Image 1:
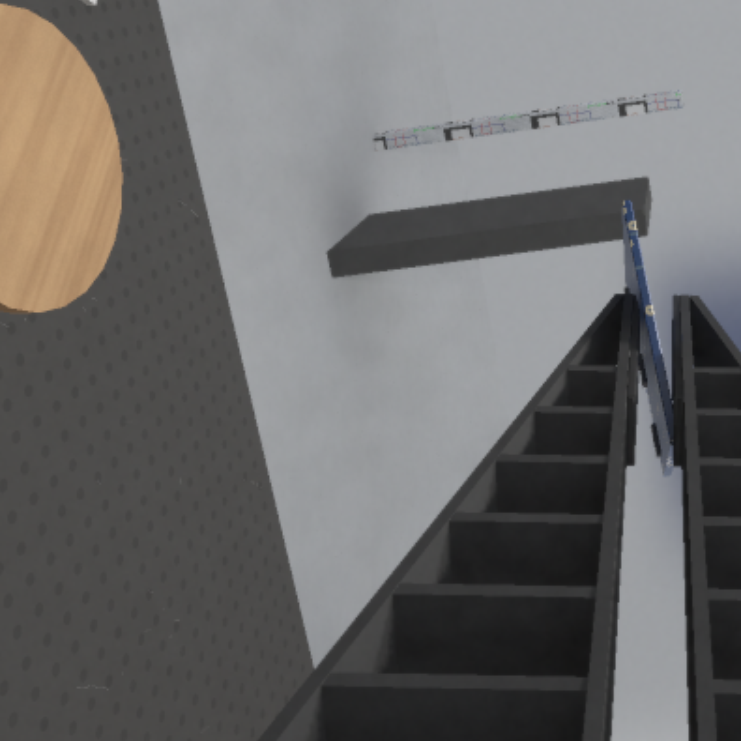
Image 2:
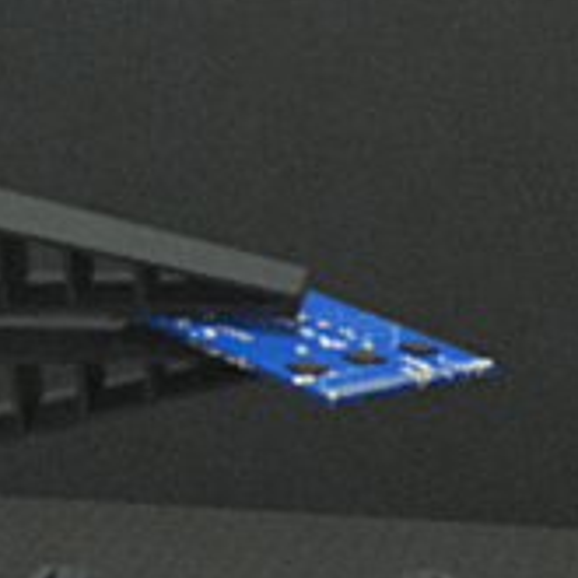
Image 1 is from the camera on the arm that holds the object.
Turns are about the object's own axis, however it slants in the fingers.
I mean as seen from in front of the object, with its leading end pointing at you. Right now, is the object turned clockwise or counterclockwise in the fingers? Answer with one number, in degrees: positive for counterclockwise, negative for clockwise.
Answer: -12
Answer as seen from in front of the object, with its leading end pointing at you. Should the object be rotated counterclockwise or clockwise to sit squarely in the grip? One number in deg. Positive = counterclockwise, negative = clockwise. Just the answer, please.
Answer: 12
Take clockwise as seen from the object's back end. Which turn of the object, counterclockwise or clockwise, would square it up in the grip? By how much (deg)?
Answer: Clockwise, 12°
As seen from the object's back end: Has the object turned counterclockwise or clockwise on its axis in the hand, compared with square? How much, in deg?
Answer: Counterclockwise, 12°
